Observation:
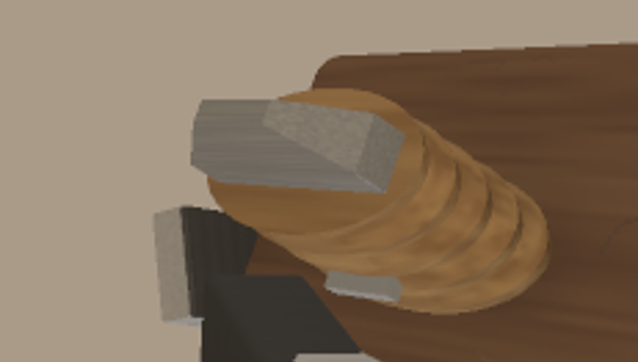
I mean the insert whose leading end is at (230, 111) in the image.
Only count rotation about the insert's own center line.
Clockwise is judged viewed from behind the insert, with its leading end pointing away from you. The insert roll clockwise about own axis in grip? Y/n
no
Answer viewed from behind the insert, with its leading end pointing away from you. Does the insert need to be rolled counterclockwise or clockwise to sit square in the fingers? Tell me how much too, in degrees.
clockwise, 17 degrees
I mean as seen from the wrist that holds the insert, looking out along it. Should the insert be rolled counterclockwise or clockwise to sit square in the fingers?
clockwise
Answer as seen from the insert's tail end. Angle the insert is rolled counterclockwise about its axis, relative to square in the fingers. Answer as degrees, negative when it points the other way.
17
